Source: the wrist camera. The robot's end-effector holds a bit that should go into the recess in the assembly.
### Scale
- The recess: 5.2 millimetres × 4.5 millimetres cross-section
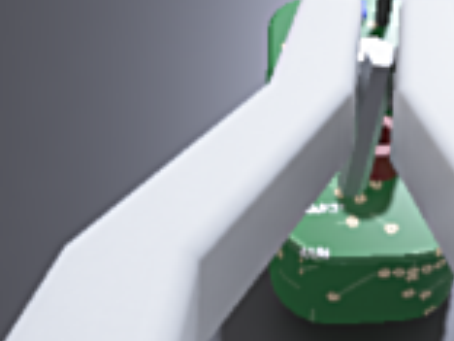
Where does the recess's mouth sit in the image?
(379, 134)

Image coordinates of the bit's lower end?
(351, 186)

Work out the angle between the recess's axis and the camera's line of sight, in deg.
42

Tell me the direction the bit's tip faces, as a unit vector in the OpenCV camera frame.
[-0.18, 0.64, 0.75]

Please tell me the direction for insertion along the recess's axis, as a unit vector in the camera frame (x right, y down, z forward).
[-0.12, 0.74, 0.67]

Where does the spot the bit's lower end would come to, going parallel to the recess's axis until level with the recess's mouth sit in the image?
(350, 197)

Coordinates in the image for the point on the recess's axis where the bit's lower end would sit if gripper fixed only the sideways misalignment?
(381, 123)

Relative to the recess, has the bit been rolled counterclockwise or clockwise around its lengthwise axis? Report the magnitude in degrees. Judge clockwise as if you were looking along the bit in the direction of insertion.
Unclear from this view: somewhere between 34 deg clockwise and 1 deg clockwise. I'd look again from closer, or from another side.

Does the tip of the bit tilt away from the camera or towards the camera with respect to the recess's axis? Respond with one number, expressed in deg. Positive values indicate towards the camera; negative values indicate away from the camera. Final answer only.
-7

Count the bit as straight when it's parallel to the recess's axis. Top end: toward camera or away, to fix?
away

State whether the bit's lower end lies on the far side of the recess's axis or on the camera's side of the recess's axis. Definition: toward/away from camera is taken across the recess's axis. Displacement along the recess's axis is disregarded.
camera's side

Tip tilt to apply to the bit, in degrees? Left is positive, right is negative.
-4°

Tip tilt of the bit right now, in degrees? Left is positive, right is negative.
+4°

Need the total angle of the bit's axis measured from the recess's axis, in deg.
8
